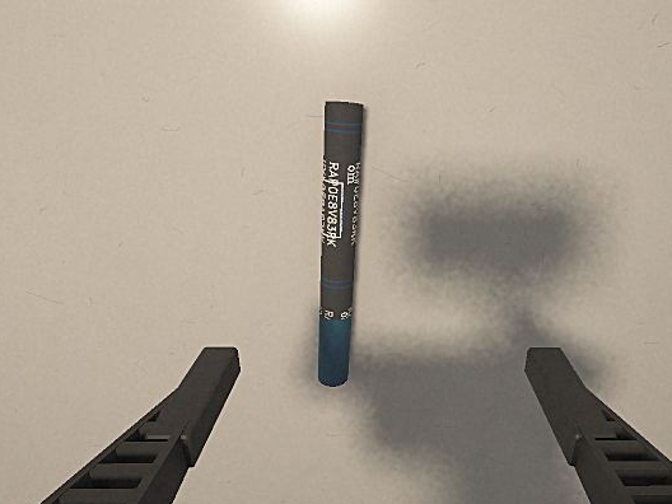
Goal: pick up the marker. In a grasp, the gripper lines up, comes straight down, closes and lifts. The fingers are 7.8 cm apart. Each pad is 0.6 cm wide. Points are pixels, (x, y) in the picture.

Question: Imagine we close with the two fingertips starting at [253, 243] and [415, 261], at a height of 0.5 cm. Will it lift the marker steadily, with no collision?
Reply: Yes.
